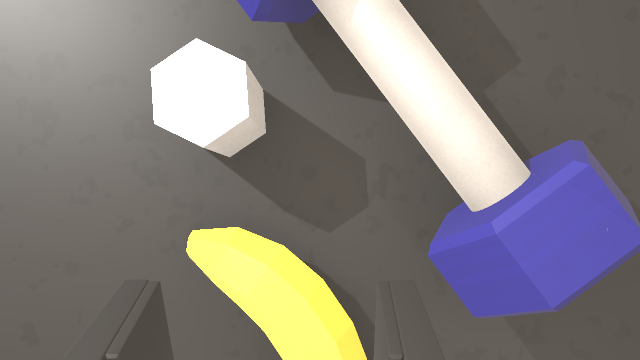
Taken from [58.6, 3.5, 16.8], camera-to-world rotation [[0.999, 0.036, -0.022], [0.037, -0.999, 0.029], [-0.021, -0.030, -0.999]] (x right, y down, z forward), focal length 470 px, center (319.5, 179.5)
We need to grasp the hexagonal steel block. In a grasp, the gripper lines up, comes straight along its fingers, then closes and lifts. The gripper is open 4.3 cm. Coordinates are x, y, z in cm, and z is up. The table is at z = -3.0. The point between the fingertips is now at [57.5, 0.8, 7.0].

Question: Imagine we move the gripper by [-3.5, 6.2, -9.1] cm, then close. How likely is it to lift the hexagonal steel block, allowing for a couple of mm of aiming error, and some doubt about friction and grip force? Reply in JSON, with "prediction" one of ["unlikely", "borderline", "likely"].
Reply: {"prediction": "likely"}

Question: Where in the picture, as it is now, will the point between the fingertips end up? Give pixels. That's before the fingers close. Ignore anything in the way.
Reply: [219, 105]

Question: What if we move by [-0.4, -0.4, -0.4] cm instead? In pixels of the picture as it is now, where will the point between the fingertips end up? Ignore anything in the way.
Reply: [254, 336]

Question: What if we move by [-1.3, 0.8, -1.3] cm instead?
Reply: [226, 271]

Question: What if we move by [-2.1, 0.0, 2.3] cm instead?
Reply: [124, 358]

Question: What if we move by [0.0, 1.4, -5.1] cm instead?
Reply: [293, 235]

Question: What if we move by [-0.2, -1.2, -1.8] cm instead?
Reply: [271, 353]

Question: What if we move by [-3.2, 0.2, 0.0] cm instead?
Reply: [119, 309]
